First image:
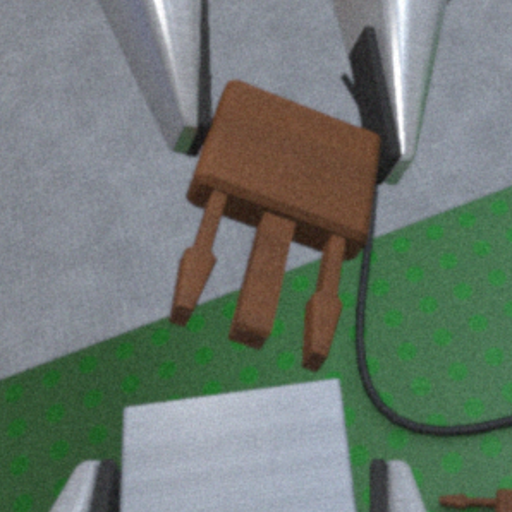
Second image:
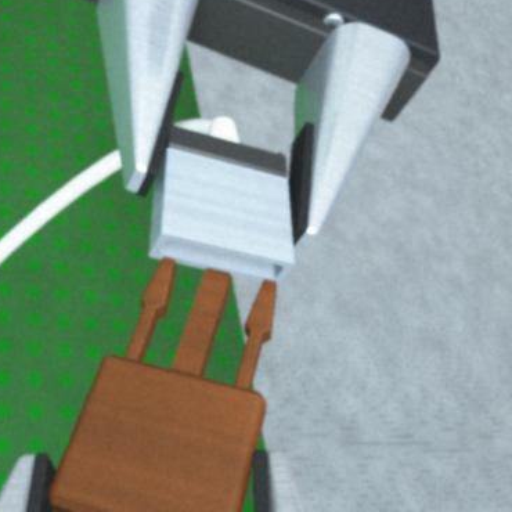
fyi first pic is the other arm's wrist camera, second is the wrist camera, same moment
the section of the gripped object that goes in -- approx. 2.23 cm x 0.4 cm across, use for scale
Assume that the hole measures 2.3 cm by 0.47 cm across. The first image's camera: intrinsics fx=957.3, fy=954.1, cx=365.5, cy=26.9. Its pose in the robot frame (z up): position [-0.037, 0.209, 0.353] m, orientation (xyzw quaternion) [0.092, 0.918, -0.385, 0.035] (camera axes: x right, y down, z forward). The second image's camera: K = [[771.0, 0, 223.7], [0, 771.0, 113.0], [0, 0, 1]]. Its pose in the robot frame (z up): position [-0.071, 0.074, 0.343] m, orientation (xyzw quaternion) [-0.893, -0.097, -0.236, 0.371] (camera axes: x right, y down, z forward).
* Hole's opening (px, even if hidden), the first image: (235, 407)
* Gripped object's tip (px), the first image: (248, 339)
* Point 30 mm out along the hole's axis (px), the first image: (226, 207)
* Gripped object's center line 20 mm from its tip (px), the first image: (276, 219)
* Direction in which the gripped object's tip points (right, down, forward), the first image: [-0.10, 0.59, -0.80]
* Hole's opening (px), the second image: (222, 260)
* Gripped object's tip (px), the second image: (219, 274)
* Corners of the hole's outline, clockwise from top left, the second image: (166, 239), (285, 266), (274, 279), (158, 253)
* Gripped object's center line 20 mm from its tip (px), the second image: (183, 383)
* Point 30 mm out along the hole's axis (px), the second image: (222, 423)
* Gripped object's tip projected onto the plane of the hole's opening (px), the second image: (219, 244)
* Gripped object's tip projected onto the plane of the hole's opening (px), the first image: (251, 388)

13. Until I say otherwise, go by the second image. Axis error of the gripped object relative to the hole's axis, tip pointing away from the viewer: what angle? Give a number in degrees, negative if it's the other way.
-2

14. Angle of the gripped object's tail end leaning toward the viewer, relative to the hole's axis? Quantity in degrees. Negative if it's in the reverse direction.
-2

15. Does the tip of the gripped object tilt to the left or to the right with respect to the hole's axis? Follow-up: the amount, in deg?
Right, 16°

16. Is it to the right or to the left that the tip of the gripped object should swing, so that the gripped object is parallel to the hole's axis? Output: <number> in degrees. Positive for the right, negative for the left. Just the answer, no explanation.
-16

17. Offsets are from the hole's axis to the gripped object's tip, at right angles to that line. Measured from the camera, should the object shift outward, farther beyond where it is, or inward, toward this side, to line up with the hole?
Outward

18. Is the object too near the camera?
Yes

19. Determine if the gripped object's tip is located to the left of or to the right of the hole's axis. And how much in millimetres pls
Left, 0.5 mm

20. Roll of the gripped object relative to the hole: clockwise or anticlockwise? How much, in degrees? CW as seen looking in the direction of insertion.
Anticlockwise, 24°

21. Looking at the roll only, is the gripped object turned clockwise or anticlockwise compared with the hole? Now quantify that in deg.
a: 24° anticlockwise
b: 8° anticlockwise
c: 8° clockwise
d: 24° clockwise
a
